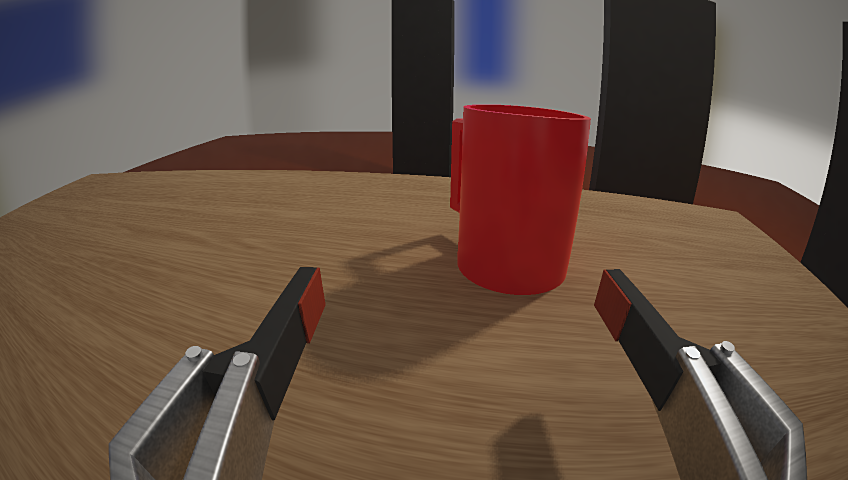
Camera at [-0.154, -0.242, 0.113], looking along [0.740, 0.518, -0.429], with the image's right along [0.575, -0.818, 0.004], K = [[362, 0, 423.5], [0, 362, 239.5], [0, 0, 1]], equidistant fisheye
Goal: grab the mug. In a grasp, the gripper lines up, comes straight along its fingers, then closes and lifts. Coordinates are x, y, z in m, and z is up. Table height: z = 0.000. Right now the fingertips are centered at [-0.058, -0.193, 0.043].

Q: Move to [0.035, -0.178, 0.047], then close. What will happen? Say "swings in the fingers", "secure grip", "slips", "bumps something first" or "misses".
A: secure grip

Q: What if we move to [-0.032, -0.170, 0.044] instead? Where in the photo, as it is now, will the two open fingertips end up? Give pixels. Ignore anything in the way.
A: [334, 243] and [561, 246]

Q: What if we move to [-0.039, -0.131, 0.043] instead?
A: [274, 229] and [479, 231]

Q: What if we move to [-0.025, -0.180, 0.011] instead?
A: [365, 303] and [570, 303]

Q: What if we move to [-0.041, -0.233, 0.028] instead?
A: [441, 336] and [680, 323]

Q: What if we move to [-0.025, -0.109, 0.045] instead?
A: [273, 209] and [455, 209]

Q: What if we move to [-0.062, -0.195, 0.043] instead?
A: [318, 293] and [601, 294]

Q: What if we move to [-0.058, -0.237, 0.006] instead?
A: [422, 411] and [668, 389]

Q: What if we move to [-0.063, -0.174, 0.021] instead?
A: [292, 320] and [539, 325]
